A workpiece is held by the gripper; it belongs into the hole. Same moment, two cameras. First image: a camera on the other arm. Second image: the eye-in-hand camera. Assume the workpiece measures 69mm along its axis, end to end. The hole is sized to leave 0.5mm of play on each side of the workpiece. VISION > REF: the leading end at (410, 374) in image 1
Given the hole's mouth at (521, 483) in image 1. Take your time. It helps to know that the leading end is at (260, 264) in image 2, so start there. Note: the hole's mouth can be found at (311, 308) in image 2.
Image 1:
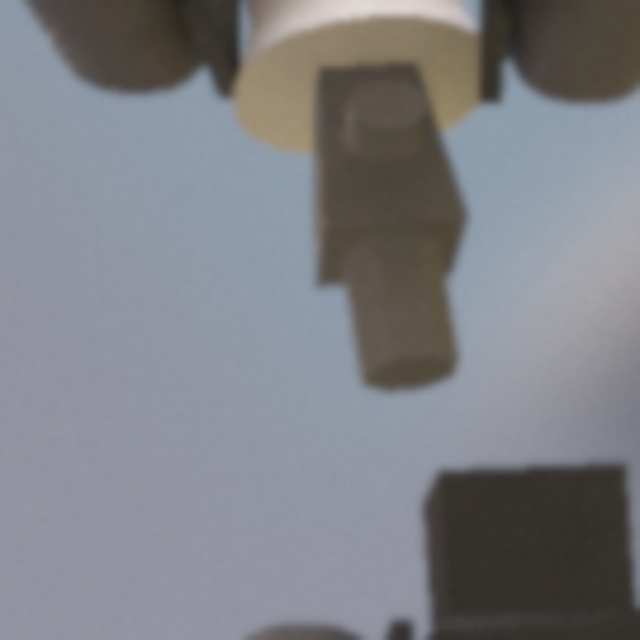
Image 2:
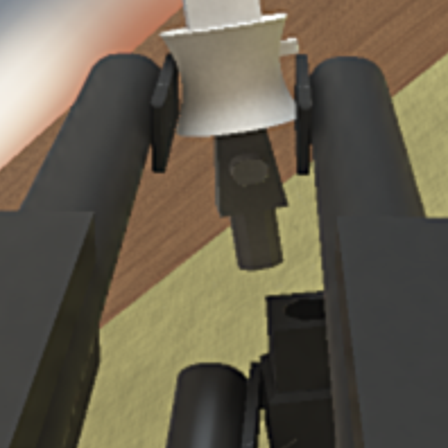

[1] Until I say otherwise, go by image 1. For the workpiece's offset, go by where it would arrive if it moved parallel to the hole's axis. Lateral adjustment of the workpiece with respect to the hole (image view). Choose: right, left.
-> Right
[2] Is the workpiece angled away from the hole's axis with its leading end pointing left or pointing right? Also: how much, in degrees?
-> 5° right
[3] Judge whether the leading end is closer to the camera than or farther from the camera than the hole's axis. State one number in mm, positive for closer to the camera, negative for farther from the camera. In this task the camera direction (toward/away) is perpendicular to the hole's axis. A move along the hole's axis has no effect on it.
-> 1.0
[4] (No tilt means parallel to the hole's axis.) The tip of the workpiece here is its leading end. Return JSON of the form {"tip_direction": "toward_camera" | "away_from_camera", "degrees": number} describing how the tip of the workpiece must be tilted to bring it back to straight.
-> {"tip_direction": "away_from_camera", "degrees": 7}
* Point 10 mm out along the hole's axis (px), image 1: (511, 349)
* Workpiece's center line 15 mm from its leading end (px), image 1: (379, 184)
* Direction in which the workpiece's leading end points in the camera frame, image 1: [0.17, 0.97, -0.19]
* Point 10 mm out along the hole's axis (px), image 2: (307, 249)
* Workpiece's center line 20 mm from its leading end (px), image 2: (241, 139)
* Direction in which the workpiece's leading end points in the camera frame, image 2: [0.15, 0.98, 0.13]
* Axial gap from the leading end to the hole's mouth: 8.3 mm
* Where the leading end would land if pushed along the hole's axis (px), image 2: (263, 313)
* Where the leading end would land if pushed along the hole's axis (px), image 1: (418, 487)
